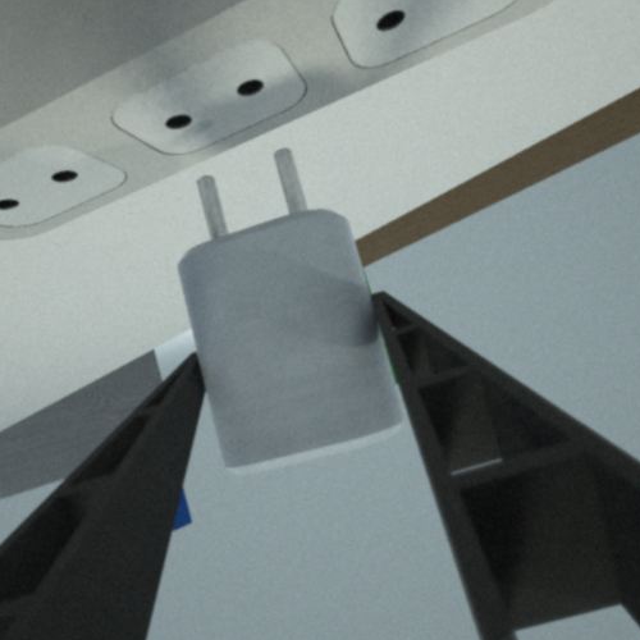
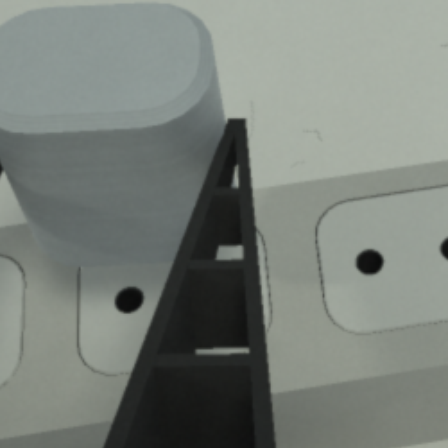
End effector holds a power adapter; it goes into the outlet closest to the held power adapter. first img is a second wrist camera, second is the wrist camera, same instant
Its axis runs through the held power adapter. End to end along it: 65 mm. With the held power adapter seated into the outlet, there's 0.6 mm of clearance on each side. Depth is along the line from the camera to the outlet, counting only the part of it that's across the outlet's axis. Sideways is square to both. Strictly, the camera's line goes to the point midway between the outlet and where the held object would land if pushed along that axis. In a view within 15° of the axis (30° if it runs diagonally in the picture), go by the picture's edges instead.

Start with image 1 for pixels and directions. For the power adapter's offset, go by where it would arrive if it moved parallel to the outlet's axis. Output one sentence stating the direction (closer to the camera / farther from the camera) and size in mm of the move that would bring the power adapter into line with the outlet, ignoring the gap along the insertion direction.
Move it 1.1 mm closer to the camera.

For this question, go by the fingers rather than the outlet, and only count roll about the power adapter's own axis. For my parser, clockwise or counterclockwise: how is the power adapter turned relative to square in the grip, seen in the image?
counterclockwise

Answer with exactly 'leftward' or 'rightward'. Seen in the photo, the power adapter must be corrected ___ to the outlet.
leftward

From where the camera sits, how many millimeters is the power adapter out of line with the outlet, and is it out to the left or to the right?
2.5 mm, to the right

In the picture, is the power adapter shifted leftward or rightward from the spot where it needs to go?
It's shifted rightward.

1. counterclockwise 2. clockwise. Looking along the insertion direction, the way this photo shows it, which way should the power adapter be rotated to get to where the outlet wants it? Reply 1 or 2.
1

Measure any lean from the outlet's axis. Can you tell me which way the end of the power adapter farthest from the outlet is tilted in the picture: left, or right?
Left

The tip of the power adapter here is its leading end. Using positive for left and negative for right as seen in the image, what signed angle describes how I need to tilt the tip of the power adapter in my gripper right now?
2°
